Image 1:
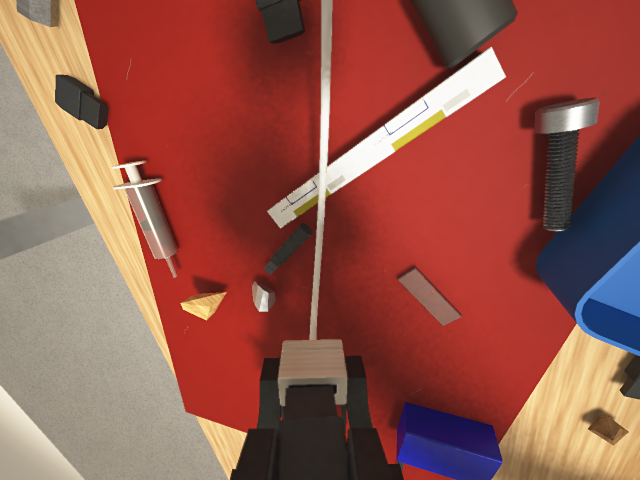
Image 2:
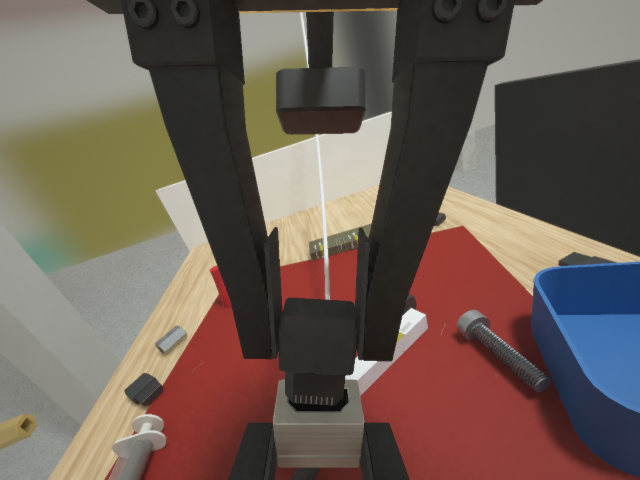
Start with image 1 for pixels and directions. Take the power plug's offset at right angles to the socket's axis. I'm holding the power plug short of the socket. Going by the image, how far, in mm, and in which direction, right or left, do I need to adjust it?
1.6 mm, right

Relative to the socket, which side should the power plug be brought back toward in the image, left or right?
Right

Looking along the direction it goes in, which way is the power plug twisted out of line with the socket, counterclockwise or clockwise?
It's twisted 2° clockwise out of line.

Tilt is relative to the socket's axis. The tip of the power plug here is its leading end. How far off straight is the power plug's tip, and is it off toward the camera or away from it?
2°, away from the camera

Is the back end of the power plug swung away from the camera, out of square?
No

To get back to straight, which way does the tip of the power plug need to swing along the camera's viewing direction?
Toward the camera

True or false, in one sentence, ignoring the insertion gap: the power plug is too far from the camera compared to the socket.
False, it is not too far from the camera.

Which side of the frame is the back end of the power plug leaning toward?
Right

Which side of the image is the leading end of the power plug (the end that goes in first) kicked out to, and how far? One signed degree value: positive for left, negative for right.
3°

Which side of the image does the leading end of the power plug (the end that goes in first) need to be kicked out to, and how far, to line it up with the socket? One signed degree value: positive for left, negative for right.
-3°
